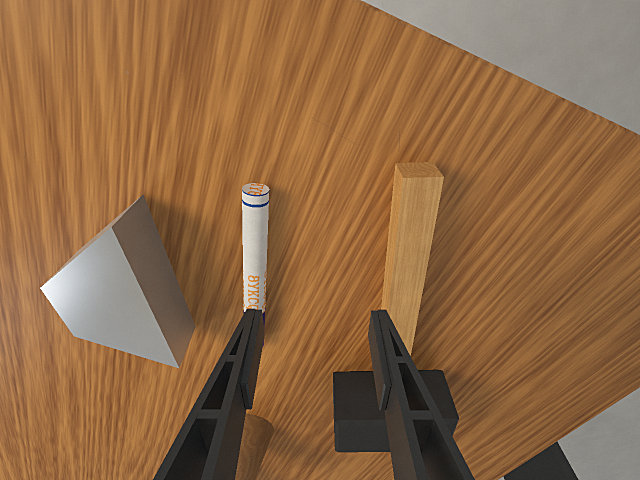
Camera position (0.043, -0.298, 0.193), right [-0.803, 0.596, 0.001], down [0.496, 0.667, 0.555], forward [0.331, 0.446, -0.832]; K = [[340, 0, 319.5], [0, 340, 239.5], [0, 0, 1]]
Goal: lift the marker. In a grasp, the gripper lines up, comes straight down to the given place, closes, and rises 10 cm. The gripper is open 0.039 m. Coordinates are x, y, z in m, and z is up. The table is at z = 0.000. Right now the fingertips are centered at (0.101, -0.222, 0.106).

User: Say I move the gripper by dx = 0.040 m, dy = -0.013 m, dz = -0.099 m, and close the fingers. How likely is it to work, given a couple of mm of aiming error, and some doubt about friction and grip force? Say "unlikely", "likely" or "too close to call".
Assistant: likely

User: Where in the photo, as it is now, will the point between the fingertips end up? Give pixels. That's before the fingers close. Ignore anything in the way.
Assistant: (255, 218)

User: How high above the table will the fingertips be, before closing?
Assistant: 0.007 m

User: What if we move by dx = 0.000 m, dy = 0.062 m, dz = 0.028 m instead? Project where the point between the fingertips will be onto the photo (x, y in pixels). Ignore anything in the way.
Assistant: (412, 466)

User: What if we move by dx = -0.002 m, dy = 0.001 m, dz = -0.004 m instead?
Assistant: (320, 313)
